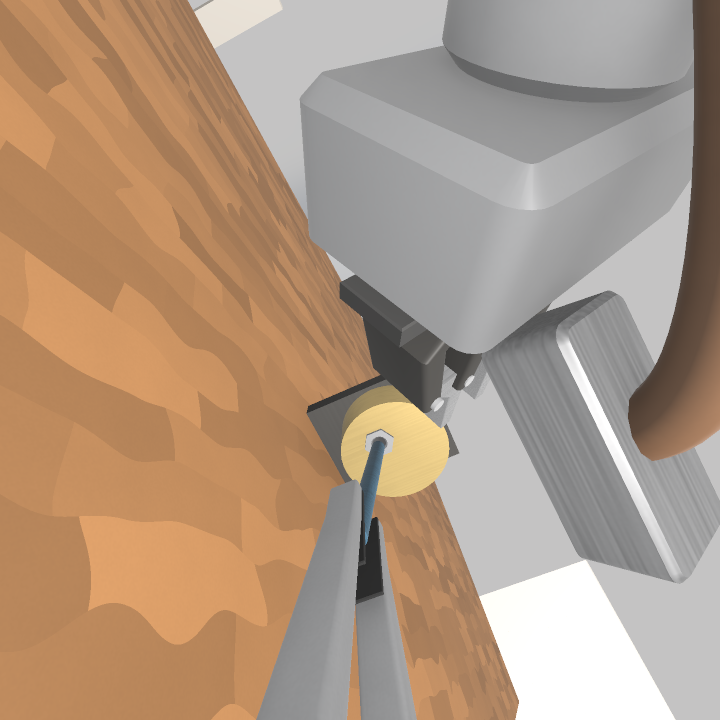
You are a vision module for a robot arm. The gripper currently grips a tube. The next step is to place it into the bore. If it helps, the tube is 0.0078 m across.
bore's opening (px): (379, 443)
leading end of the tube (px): (378, 447)
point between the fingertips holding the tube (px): (357, 509)
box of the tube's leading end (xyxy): [371, 440, 384, 453]
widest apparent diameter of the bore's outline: 13 px
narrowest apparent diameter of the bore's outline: 12 px
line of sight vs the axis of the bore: 31°
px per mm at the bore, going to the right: 1.7
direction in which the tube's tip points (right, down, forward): [0.11, -0.06, 0.99]
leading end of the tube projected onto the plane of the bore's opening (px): (377, 444)

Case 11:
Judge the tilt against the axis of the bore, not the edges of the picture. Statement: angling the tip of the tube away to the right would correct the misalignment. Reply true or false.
false

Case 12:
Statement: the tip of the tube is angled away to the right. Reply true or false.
true

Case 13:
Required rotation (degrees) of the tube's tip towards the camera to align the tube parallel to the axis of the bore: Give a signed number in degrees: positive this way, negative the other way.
16
